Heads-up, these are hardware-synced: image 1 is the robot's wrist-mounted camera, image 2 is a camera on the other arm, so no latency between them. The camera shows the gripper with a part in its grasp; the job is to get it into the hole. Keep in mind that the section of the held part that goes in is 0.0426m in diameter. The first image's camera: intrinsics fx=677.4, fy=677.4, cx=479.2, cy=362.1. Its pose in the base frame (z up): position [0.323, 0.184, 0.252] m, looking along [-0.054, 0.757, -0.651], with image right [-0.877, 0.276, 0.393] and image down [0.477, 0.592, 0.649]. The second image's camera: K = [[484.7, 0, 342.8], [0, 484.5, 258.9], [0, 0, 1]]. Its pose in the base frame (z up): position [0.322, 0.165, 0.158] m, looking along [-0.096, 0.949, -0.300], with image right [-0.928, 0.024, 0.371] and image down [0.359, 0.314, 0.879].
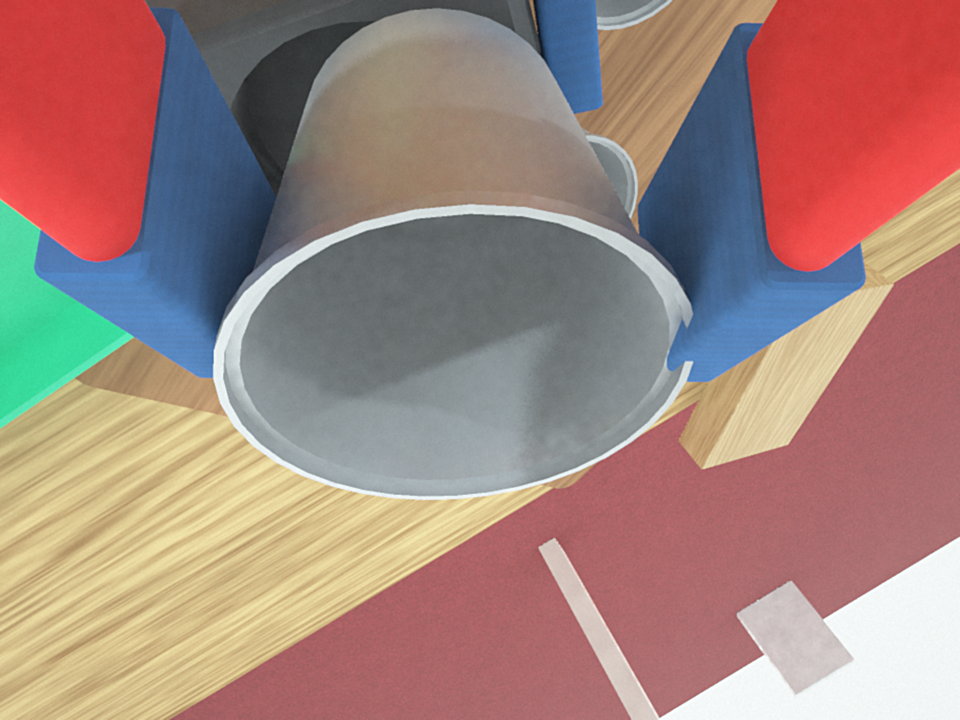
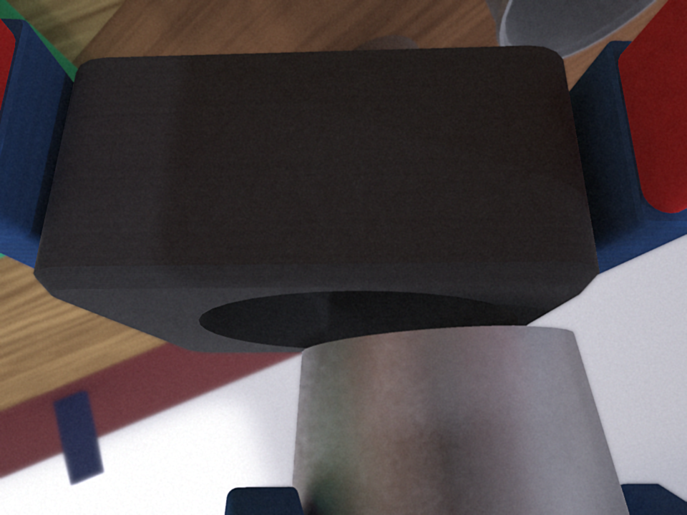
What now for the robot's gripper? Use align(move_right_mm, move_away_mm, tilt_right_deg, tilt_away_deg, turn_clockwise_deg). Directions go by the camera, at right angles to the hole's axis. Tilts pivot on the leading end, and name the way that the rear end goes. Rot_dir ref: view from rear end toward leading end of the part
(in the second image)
align(-12.7, 5.5, -3, -2, 0)
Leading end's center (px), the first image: (436, 140)
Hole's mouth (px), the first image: (384, 175)
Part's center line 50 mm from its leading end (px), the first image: (460, 382)
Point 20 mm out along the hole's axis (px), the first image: (377, 250)
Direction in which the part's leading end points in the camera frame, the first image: [-0.10, -0.79, 0.61]
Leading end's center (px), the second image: (432, 347)
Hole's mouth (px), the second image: (357, 329)
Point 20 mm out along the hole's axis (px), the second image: (357, 448)
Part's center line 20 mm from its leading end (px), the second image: (446, 480)
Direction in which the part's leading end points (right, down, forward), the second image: [-0.05, -0.96, 0.29]
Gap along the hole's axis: 4 mm
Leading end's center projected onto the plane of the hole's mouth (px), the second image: (431, 322)
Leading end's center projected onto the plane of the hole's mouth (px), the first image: (436, 126)
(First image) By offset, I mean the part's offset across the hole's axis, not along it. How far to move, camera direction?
11 mm away from the camera.
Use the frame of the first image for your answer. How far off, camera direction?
11 mm too close to the camera.
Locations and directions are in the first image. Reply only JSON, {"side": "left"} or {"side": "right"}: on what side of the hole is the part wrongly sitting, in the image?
{"side": "right"}
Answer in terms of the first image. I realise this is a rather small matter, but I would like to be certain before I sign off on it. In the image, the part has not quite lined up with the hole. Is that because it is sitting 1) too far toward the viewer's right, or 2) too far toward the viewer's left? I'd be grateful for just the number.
1
